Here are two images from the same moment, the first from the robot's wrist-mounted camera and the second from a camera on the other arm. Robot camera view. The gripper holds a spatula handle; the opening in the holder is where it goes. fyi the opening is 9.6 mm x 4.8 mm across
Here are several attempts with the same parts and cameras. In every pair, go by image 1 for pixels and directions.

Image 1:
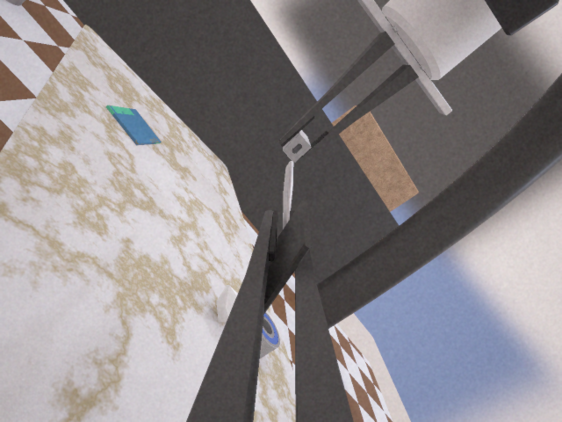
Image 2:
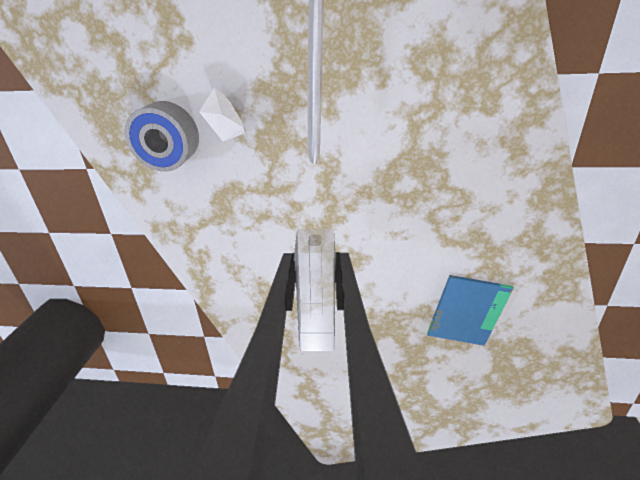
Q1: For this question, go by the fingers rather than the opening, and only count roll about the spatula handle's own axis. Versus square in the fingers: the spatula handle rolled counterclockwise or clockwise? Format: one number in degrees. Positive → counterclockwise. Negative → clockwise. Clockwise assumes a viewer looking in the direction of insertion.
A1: -30.4

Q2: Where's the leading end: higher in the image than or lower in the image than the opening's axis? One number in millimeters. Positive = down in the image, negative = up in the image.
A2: 6

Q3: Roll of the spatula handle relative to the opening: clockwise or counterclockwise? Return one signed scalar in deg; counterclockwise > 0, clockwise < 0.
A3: 16.6

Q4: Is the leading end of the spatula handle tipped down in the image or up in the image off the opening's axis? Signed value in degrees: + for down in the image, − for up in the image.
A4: 1.2

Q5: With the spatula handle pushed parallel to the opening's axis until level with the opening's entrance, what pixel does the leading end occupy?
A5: [289, 156]

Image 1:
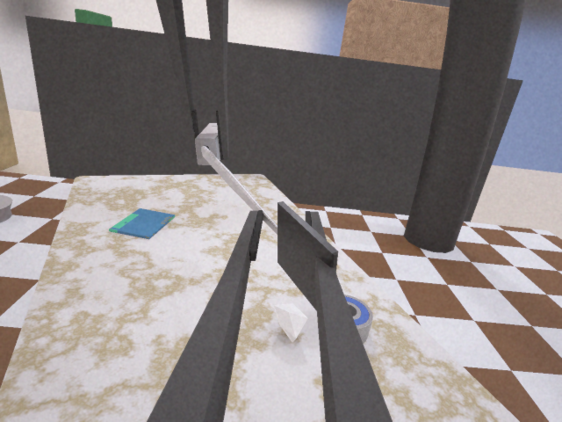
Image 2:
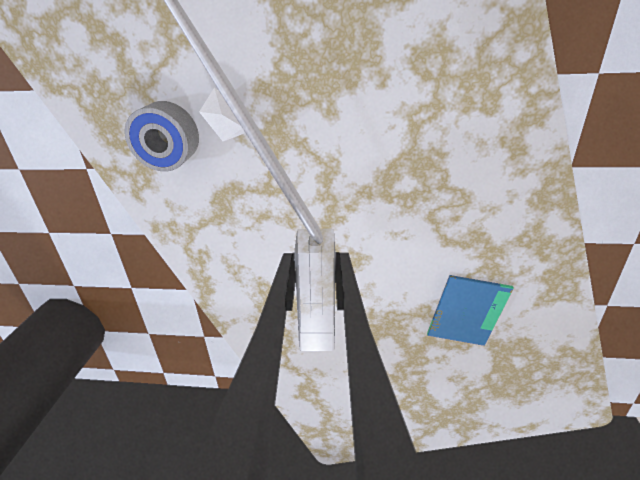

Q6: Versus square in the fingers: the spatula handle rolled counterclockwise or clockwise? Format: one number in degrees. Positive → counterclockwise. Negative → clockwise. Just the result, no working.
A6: -0.4

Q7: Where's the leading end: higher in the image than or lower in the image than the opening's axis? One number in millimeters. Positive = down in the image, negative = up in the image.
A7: -2

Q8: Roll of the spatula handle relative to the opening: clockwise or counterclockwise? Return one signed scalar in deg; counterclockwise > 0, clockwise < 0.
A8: 0.1

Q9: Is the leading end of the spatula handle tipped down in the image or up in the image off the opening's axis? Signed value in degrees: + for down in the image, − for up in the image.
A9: -1.3

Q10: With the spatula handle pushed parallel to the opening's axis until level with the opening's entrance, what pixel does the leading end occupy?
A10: [203, 149]
